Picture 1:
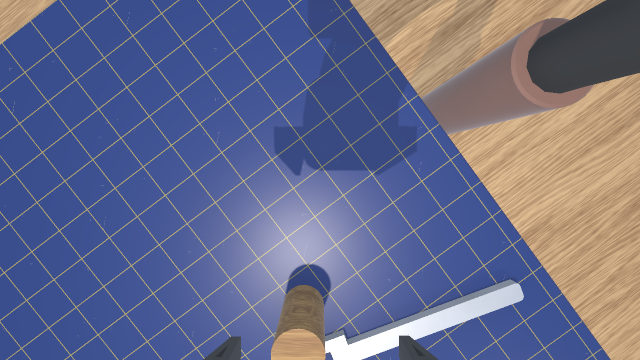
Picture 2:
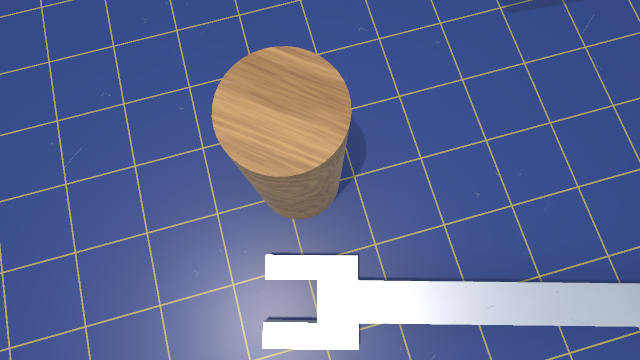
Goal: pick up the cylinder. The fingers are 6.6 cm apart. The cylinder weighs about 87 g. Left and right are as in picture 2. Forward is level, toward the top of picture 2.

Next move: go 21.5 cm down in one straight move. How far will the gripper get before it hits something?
All the way
